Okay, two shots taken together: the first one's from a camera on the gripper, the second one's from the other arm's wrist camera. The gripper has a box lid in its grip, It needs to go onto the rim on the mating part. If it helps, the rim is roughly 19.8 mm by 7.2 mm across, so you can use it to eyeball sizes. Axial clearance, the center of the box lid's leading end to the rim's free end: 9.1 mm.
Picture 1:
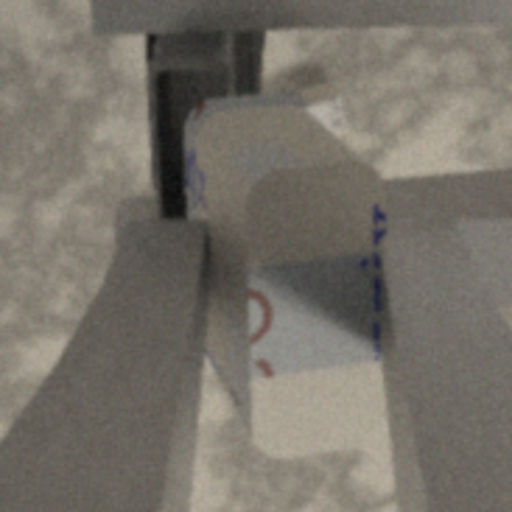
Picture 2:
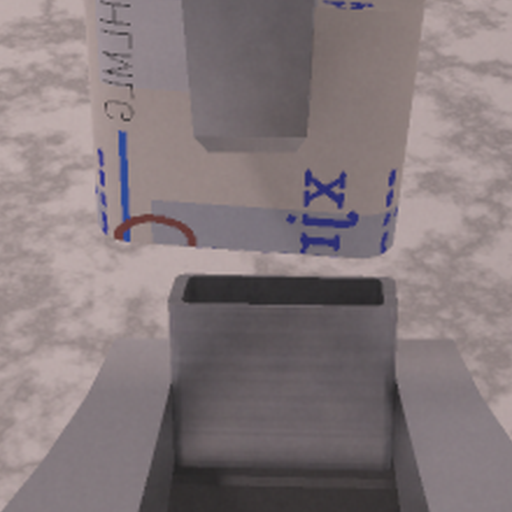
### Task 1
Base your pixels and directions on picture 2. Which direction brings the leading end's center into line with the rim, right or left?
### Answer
Right
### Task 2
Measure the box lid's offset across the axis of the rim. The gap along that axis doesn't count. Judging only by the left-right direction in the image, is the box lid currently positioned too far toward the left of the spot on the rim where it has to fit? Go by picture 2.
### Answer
Yes
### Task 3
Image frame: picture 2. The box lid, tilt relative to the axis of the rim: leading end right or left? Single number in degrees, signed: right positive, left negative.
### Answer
-3
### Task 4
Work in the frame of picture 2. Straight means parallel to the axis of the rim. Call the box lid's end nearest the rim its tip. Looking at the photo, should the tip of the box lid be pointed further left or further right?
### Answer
It should be pointed further right.
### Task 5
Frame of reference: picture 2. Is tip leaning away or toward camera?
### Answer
away
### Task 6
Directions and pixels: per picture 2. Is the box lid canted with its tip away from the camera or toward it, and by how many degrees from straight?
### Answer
Tip away from the camera, 17°
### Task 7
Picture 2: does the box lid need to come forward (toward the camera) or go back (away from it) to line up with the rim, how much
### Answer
back, 5.2 mm
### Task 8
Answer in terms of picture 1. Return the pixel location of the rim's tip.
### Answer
(191, 158)
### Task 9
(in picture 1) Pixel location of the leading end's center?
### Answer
(247, 222)
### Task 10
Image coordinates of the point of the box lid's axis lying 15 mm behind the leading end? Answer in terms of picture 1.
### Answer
(295, 284)
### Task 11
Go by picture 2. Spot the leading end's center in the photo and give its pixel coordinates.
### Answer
(248, 212)
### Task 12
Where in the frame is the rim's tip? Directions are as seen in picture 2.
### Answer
(283, 290)
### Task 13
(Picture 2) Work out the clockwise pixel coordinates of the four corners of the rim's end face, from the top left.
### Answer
(176, 273), (395, 276), (398, 308), (166, 305)
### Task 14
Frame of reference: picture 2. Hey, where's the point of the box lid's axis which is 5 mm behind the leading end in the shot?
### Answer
(250, 160)
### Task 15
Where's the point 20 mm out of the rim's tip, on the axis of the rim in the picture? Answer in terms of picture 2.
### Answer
(283, 63)
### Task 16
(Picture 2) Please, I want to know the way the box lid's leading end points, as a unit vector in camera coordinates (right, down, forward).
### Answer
[-0.05, 0.77, 0.64]
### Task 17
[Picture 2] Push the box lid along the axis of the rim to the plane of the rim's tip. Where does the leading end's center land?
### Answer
(249, 314)
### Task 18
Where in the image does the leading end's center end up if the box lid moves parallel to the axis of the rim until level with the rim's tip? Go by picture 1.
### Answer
(249, 183)
